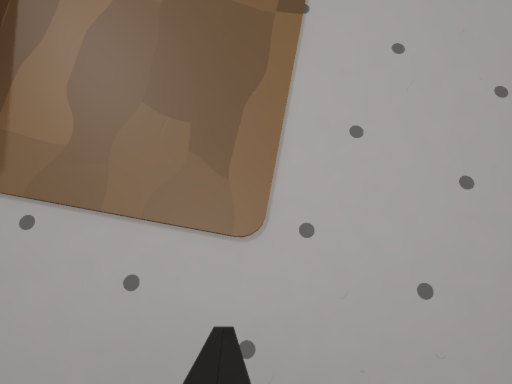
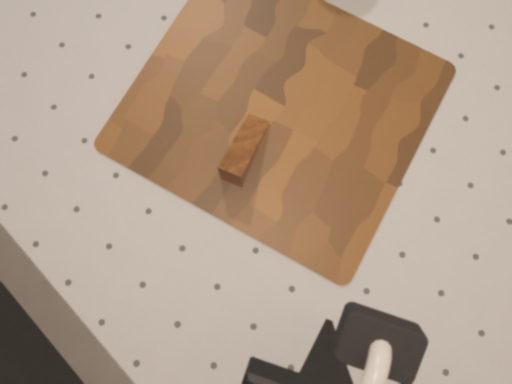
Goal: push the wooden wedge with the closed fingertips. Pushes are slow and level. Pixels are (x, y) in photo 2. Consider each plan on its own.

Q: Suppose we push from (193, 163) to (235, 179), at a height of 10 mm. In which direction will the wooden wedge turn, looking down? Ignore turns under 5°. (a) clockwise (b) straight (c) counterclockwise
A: c

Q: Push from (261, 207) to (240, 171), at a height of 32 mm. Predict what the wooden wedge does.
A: It slides, and turns clockwise by about 10° (seen from above).

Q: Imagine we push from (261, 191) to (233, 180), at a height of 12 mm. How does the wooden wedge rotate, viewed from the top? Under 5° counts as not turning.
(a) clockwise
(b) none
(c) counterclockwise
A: a

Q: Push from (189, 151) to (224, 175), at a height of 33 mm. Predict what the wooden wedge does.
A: It slides, and turns counterclockwise by about 15° (seen from above).

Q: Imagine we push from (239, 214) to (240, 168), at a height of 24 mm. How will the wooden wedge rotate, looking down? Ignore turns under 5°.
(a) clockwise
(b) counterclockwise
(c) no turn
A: c

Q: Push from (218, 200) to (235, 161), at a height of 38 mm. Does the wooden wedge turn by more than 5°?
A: No.
